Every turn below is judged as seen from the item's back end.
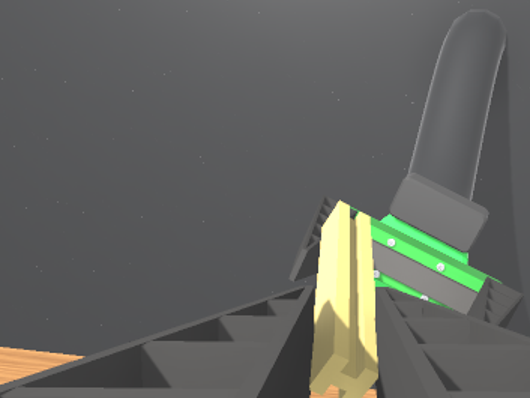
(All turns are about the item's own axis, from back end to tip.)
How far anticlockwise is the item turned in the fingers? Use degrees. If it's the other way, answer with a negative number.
-30
